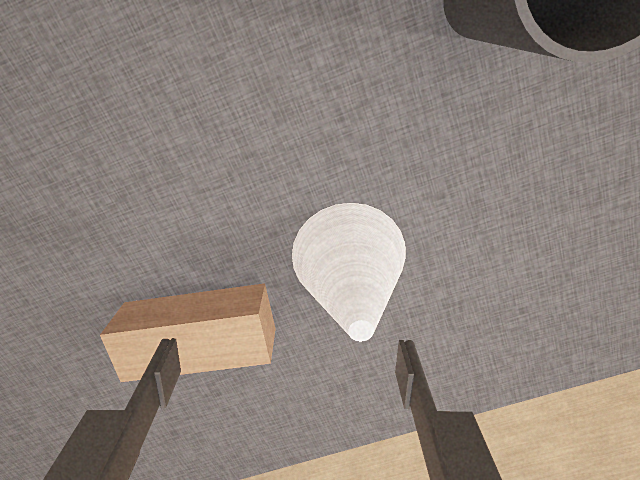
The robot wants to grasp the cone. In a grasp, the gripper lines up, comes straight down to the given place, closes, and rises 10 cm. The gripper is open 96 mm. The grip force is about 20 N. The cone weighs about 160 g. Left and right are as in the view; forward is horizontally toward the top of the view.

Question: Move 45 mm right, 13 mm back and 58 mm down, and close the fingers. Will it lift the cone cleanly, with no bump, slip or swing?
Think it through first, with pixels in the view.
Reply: Open fingertips: [289, 306] and [455, 307]
Their height above the table: 64 mm
Way in: clear.
The fingers overlap it by 23 mm from their tips.
Width at the pads: 30 mm
Once gripped, the pads press on it about 20° from head-on.
Weight: about 160 g
Center of mass: [351, 274], 0 mm horizontally from the middle of where it's gripped
The pads can hold that.
Answer: Yes

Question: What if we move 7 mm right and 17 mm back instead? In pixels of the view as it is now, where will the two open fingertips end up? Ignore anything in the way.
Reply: [198, 384] and [408, 385]

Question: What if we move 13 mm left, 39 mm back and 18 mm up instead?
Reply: [149, 452] and [367, 452]
